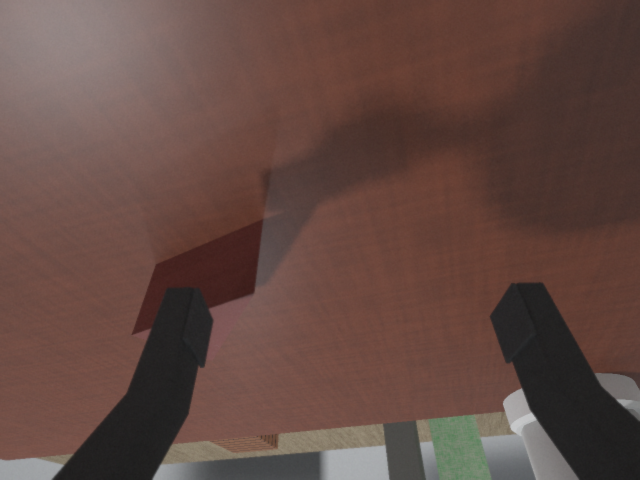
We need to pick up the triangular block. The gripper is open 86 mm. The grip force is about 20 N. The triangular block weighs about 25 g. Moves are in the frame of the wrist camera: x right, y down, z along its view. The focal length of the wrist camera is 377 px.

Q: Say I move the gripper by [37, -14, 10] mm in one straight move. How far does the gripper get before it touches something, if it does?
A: About 15 mm

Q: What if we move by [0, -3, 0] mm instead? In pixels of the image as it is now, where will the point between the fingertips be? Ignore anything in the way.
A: [353, 292]

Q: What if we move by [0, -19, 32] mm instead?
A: [345, 238]
